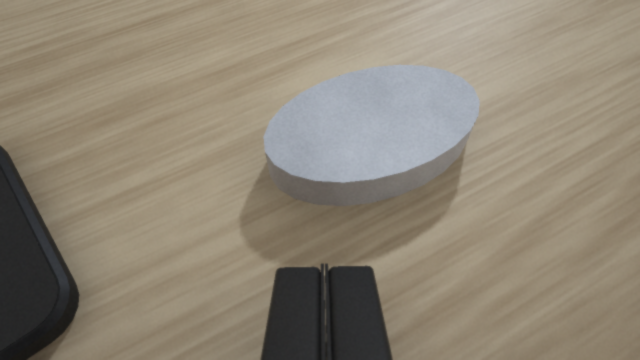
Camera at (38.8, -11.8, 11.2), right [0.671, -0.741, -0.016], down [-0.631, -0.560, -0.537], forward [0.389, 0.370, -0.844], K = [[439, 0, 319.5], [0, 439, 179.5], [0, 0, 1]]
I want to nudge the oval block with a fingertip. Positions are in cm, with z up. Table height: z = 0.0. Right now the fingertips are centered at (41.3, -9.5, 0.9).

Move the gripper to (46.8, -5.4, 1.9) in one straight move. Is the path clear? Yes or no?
No
